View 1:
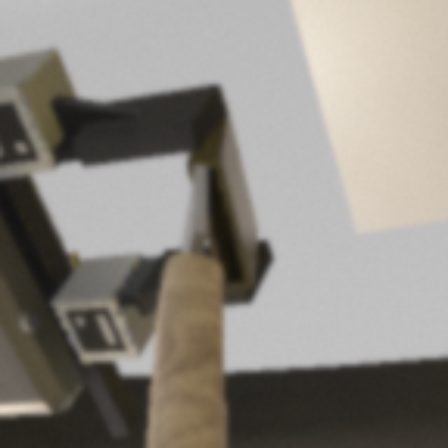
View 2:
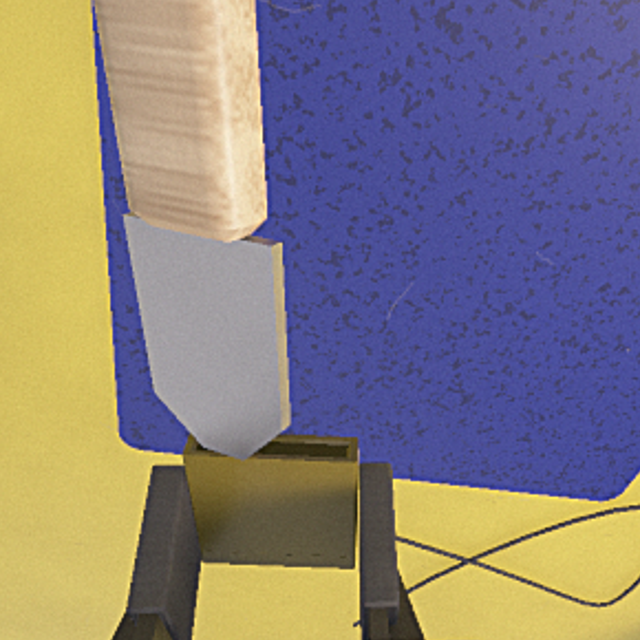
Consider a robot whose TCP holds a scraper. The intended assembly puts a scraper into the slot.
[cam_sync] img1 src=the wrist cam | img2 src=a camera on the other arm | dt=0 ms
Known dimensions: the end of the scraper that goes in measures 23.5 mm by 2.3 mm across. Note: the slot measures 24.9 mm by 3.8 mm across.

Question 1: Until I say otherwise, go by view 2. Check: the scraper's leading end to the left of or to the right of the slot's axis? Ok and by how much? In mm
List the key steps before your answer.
Tip at (225, 452), slot at (272, 445)
Gap along the axis ≈ 1.5 mm
Pushed straight in, it lands at (226, 459)
Its miss has a component of 46.9 px to the left
Scale that way ≈ 6.25 px/mm
Offset = 46.9 / 6.25 = 7.5 mm
Final answer: Left, 7.5 mm
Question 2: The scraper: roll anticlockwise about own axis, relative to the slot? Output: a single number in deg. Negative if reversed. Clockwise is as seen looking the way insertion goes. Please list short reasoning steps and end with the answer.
Across its tip, its midline runs from (206, 445) to (246, 458)
Matched to the slot, that would run from (201, 451) to (250, 453)
So it's rolled about 25° clockwise
Final answer: -25
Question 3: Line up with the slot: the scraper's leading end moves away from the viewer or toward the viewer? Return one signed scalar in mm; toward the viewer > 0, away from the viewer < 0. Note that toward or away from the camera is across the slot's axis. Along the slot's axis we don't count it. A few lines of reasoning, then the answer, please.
View 2: tip at (225, 452), slot at (272, 445)
View 1: tip at (191, 205), slot at (221, 229)
Let g be the gap along the axis, d the offset away from view 2's camera, and s the offset to the right in view 2
s ≈ -7.5 mm
In view 2 it looks -0.5 mm out along the axis: 0.81 g + 0.59 d + 0.02 s = -0.5
In view 1 it looks -3.4 mm out along the axis: 0.46 g - 0.5 d + 0.73 s = -3.4
Solving: g = 1.6 mm, d = -2.7 mm
Final answer: -2.7
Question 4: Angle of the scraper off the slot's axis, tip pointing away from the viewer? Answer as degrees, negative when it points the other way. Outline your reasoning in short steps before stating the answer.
If it were straight, the scraper would be seen about 54° from end-on
It's seen about 58° from end-on
Its tail end leans 58 - 54 = 4° away from the viewer, so its tip points toward the viewer
Final answer: -4
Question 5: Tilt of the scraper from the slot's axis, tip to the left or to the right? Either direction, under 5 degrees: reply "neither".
neither
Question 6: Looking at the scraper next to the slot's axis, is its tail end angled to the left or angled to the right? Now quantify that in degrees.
Right, 1 degree
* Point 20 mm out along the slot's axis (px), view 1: (215, 280)
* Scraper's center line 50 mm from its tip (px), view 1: (187, 343)
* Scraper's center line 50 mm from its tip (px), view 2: (184, 90)
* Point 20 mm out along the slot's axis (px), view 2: (263, 335)
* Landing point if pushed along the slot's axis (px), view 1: (192, 202)
